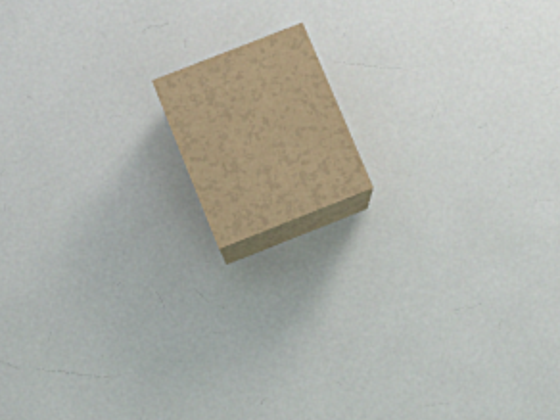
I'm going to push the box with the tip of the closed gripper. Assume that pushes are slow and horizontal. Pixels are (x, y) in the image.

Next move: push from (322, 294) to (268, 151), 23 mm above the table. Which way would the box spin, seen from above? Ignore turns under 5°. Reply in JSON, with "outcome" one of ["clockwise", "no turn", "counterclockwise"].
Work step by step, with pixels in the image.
In the image, it goes mostly up.
The center of mass is at (263, 147). Projected to the push's height, it's at (262, 141).
The push's line passes through the center of mass.
Pushing up, through the center of mass, slides it with almost no turn.
Answer: {"outcome": "no turn"}
